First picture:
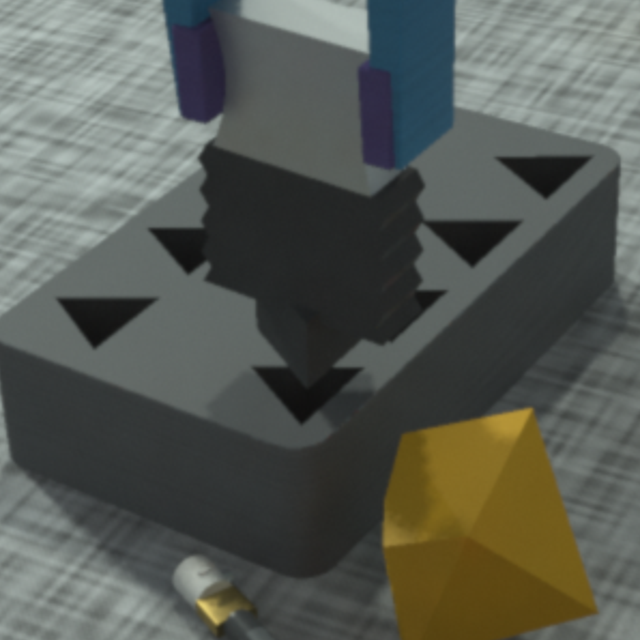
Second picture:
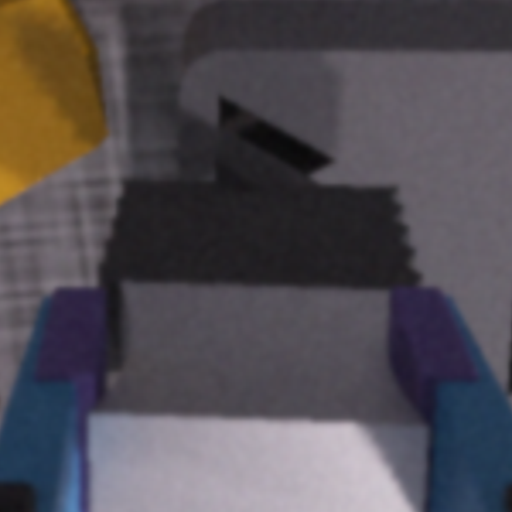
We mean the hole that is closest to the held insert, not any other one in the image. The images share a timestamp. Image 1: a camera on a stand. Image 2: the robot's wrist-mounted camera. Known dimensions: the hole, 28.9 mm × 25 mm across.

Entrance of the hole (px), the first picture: [305, 386]
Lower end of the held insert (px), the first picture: [311, 351]
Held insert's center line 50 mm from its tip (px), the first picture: [309, 175]
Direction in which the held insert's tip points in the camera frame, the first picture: [0.04, 0.81, 0.59]
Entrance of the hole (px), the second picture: [257, 159]
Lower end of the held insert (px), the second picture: [259, 190]
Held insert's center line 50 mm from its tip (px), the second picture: [257, 315]
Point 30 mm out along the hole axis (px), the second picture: [262, 221]
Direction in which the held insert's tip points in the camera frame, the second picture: [0.06, -0.28, 0.96]
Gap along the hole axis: 8.4 mm
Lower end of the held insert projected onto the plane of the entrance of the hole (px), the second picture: [257, 174]
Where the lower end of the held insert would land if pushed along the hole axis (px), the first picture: [312, 379]
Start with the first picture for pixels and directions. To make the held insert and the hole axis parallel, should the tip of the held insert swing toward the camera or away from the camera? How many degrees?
Toward, 1°
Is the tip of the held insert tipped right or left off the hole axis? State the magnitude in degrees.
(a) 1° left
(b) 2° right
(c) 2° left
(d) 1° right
c
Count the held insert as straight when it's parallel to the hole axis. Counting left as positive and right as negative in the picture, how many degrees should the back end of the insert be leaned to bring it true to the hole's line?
2°
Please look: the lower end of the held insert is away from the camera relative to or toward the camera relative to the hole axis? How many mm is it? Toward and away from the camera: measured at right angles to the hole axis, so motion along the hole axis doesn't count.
Away, 2.7 mm
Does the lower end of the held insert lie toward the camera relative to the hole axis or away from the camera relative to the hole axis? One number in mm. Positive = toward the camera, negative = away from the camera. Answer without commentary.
-2.7
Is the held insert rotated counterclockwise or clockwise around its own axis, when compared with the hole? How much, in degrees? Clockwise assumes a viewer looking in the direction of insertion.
0°
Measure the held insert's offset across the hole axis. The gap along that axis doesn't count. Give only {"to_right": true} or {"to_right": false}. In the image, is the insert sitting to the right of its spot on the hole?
{"to_right": true}
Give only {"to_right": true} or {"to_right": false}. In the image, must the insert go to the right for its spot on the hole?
{"to_right": false}
